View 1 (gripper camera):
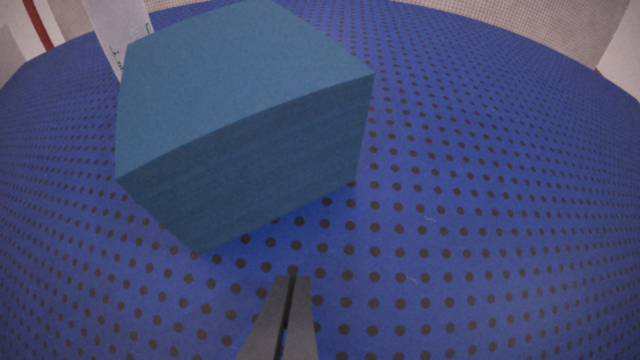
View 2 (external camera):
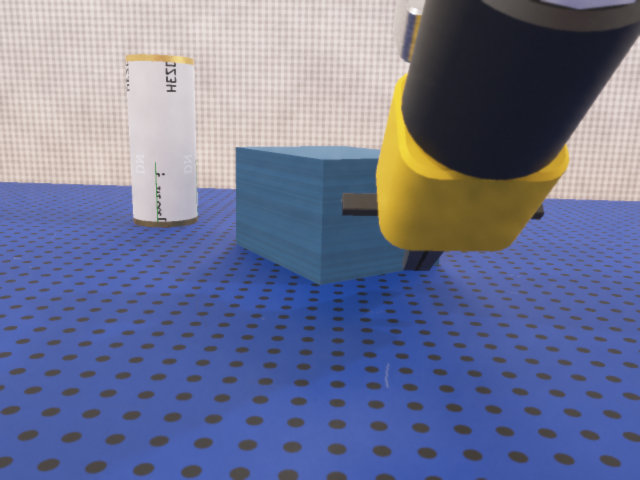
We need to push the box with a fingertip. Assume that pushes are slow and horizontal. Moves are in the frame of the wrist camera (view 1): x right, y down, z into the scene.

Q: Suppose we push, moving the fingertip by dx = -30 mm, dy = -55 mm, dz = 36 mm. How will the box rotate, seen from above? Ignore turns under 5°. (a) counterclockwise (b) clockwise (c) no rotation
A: c

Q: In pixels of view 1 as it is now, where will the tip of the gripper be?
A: (244, 151)

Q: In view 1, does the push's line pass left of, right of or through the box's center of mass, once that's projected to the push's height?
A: Through it

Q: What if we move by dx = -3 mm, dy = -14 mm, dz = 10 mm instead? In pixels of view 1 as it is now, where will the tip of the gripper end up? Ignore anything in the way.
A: (288, 241)

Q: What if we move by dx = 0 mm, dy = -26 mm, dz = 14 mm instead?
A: (296, 212)
